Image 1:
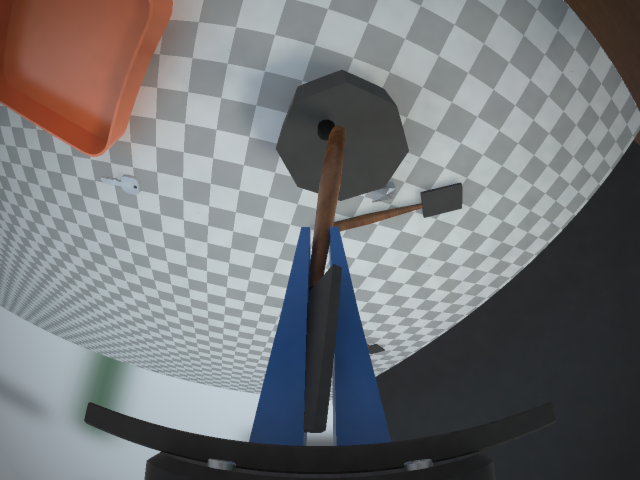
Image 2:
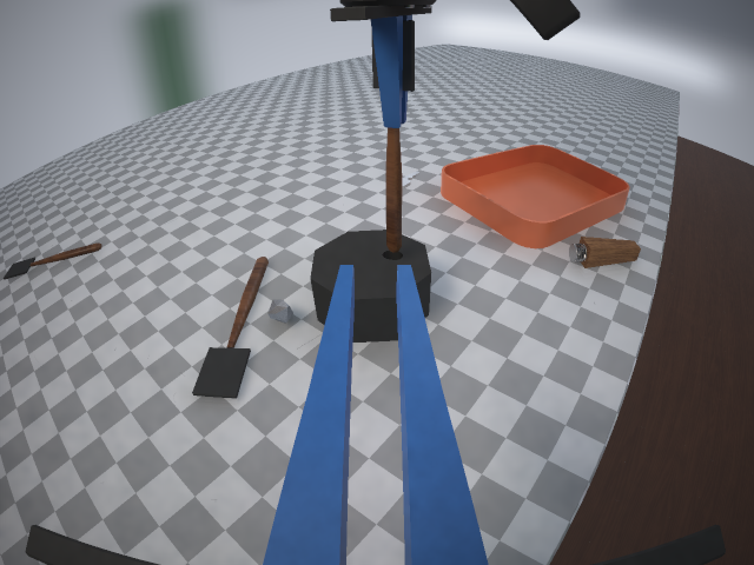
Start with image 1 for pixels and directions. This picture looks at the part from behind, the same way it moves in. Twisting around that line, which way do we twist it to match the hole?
Counterclockwise.
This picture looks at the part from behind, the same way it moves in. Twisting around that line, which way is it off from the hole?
Clockwise.
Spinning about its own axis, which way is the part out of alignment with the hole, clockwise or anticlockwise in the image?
It's out clockwise.
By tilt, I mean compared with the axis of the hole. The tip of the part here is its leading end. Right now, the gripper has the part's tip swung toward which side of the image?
Right
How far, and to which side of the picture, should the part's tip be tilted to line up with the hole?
7° to the left
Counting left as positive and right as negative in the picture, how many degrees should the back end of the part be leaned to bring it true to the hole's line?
-7°
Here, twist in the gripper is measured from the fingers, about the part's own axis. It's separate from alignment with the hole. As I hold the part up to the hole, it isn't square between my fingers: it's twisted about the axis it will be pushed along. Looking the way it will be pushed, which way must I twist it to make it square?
Counterclockwise
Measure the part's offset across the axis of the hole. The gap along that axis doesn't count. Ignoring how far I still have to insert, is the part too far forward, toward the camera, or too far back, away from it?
It's too far forward.
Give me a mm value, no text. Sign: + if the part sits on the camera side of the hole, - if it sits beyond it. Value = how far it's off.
2.4
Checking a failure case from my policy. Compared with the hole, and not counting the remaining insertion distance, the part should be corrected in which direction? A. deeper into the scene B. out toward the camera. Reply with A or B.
A
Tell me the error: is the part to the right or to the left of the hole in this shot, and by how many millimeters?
To the right, 6.5 millimeters
